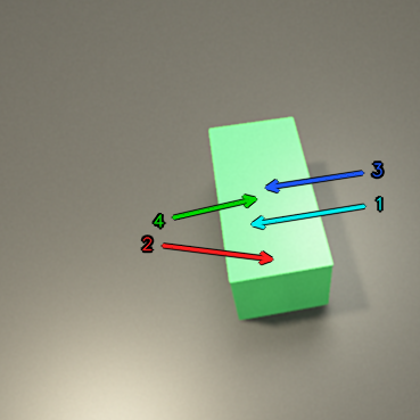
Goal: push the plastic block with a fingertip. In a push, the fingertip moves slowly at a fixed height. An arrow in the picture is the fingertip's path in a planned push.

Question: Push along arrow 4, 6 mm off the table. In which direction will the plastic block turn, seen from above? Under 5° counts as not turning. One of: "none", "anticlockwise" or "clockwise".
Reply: clockwise
